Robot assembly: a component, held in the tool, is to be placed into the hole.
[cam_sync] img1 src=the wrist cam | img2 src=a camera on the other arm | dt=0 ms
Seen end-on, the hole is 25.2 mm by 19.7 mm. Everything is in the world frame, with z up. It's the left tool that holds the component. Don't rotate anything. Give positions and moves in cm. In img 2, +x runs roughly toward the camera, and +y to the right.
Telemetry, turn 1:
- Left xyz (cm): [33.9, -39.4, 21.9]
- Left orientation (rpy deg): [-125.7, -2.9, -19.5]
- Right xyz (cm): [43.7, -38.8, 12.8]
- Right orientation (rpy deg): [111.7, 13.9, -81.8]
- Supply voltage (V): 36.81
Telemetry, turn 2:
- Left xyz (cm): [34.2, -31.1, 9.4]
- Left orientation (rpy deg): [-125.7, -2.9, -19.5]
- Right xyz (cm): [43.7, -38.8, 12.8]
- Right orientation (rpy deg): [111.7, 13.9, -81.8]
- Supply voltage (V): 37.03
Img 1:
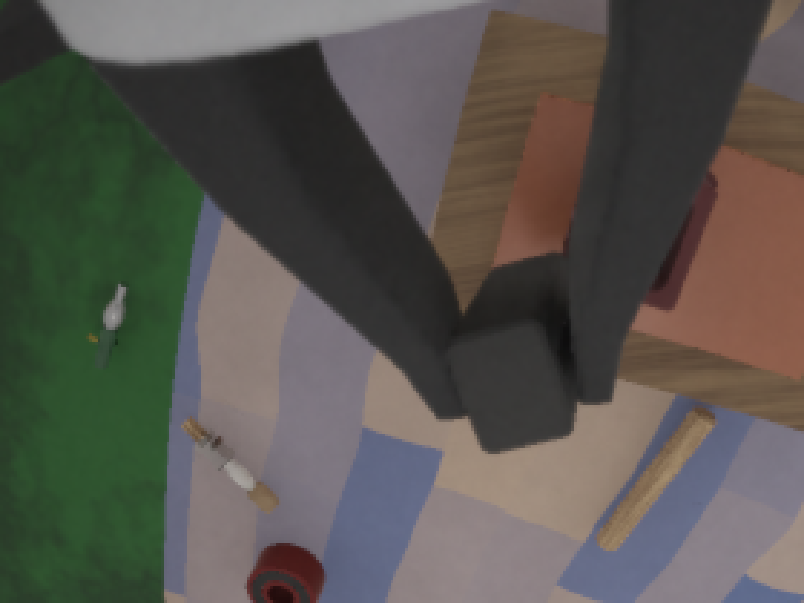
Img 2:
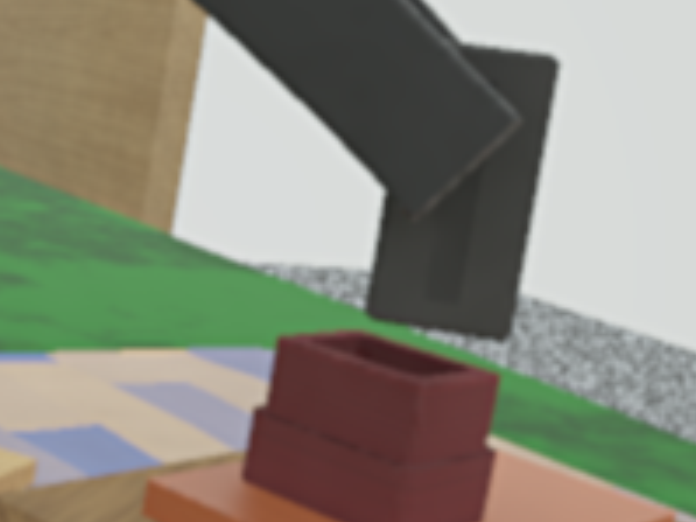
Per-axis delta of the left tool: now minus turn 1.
[0.3, 8.3, -12.5]
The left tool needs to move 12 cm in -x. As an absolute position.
[22.2, -31.1, 9.4]
